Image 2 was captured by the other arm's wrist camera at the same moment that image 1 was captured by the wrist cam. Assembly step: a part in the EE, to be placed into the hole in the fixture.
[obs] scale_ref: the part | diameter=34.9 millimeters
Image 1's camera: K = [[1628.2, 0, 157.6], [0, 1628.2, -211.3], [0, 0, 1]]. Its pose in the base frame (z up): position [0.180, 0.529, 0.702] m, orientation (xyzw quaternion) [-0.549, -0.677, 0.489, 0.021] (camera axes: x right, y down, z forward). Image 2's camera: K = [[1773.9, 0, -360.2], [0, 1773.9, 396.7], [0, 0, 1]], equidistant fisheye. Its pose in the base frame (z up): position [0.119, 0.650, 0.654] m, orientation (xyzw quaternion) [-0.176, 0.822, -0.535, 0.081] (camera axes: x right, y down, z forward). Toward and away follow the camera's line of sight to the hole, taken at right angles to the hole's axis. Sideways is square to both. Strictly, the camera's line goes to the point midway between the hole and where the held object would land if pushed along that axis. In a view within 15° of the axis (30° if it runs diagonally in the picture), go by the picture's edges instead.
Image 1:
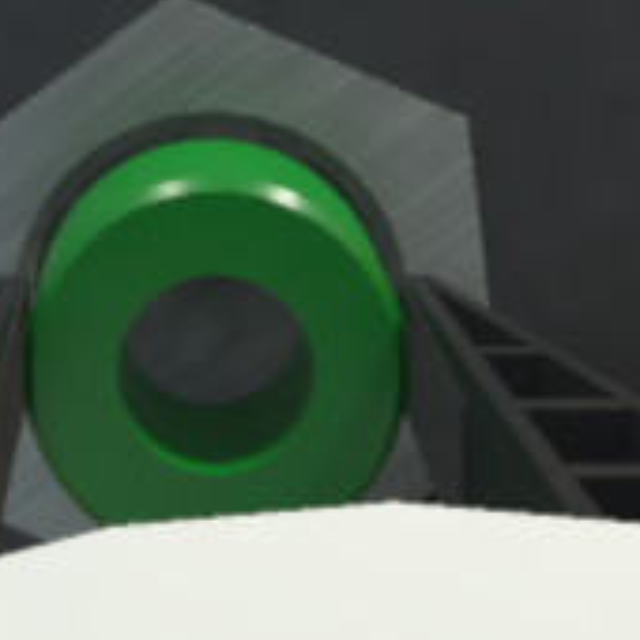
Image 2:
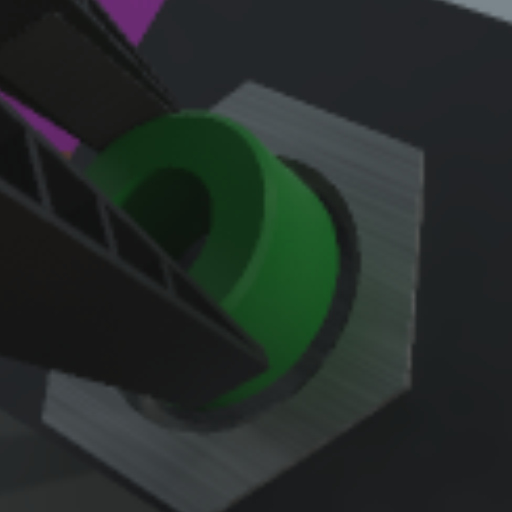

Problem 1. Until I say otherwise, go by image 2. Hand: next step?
It's lined up and straight, so push it straight in.
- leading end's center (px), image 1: (211, 314)
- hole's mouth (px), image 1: (210, 310)
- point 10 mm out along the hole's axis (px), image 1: (213, 344)
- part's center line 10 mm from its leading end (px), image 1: (213, 347)
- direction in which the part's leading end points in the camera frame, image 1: [0.01, 0.01, 1.00]
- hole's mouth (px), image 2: (226, 290)
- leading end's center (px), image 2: (221, 286)
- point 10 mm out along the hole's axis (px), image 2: (186, 258)
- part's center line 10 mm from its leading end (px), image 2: (182, 254)
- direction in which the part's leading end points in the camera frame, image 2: [0.73, 0.37, 0.58]
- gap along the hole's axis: 1.2 mm
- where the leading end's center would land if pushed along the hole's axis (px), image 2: (226, 290)
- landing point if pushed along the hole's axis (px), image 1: (210, 310)
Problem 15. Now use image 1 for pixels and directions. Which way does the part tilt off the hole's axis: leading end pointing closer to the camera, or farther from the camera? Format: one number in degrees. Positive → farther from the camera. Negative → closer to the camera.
0
